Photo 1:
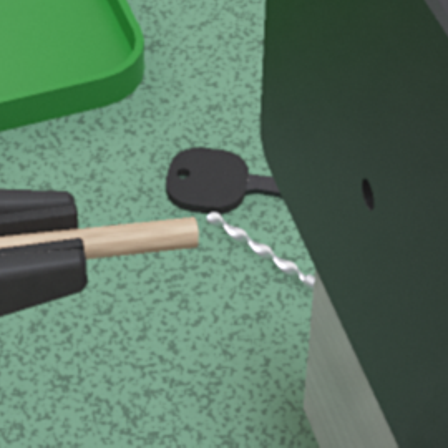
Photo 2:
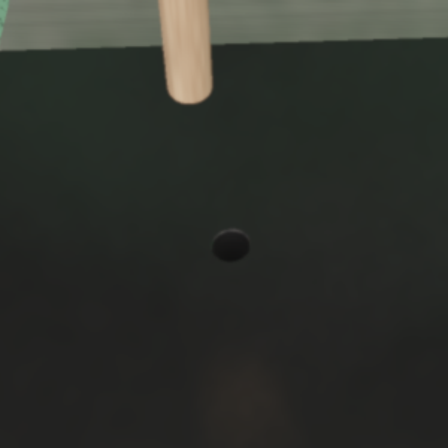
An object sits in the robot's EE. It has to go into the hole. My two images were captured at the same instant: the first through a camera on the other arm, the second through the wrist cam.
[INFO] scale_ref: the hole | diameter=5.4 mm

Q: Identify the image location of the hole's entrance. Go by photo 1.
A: [367, 194]

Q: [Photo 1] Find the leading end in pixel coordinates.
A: [195, 232]

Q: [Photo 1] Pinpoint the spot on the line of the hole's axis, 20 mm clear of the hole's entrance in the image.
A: [253, 219]

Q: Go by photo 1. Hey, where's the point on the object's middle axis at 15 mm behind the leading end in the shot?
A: [103, 242]

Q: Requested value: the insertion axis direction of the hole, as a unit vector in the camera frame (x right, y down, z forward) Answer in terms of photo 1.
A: [0.96, -0.18, 0.21]

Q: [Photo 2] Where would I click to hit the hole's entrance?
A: [230, 245]

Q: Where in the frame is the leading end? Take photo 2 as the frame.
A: [189, 85]

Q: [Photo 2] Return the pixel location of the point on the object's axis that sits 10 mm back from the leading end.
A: [184, 11]

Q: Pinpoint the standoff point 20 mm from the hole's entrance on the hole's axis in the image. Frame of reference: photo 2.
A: [216, 142]

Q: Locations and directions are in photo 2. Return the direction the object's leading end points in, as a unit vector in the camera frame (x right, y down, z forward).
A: [0.02, 0.35, 0.94]

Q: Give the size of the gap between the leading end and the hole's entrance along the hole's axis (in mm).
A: 31 mm

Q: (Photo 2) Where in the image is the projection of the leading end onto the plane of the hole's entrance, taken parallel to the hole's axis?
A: [217, 256]

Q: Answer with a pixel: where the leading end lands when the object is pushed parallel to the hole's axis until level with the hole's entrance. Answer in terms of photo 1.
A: [372, 193]

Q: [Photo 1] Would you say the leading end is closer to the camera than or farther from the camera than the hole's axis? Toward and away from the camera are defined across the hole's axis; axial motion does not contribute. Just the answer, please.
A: Closer

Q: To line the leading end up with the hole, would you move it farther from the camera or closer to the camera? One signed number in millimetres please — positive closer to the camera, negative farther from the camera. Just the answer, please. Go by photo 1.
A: -3

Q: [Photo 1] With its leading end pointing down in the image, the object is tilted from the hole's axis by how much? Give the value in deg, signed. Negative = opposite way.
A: +6
